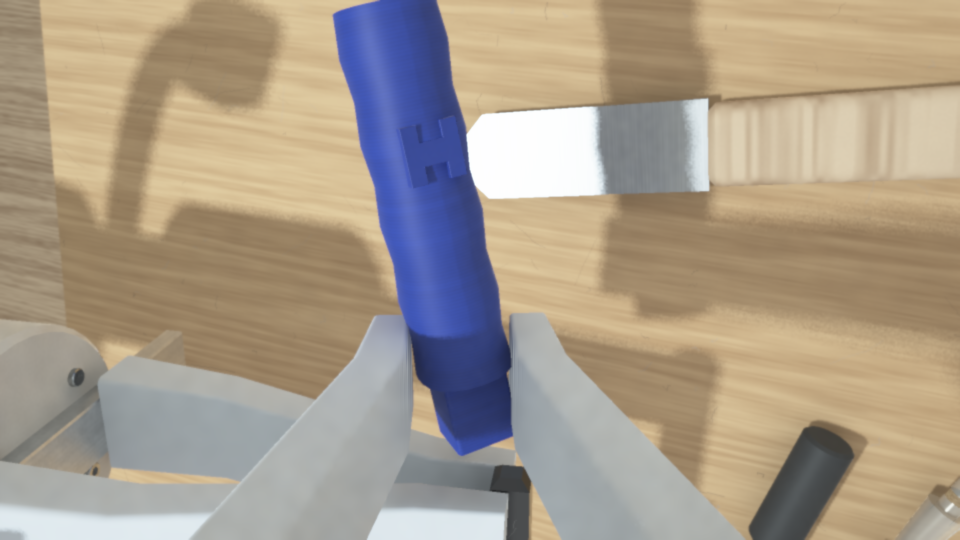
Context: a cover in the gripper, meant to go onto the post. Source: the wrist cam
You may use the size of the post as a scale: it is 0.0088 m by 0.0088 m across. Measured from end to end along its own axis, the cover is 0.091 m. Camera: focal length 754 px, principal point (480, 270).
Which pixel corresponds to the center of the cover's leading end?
(478, 432)

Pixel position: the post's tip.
(511, 471)

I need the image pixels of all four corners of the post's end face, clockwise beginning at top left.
(502, 464), (523, 466), (521, 479), (499, 477)

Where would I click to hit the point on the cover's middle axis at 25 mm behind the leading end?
(455, 329)

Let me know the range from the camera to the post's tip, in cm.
17.4 cm

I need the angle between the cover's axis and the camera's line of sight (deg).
61°

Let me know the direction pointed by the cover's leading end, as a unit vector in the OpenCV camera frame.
[0.20, 0.94, 0.29]

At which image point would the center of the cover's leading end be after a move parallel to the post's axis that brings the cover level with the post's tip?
(479, 467)

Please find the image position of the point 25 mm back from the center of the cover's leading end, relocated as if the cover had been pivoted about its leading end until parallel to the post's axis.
(478, 329)

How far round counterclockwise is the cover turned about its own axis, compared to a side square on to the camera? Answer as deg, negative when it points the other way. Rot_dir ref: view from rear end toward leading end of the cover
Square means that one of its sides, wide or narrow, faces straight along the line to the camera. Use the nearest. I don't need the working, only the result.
+15

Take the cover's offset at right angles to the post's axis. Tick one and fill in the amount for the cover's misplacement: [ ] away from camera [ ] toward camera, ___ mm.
Away from camera, 1.7 mm

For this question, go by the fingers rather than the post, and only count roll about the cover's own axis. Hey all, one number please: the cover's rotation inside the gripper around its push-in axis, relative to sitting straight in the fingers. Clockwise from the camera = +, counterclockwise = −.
-20°

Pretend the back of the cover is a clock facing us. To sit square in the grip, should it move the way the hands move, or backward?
It should move the way the hands move, 20°.

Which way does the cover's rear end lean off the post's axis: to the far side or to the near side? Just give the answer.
Far side

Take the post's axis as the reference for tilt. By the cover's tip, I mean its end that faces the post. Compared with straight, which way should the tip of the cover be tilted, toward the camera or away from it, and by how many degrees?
Away from the camera, 3°

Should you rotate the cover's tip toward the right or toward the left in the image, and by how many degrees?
Toward the left, 11°

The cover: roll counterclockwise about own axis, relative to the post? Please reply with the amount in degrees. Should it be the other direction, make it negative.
+31

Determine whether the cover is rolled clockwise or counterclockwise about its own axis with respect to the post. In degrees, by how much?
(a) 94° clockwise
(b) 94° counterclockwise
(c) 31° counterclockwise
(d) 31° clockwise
c
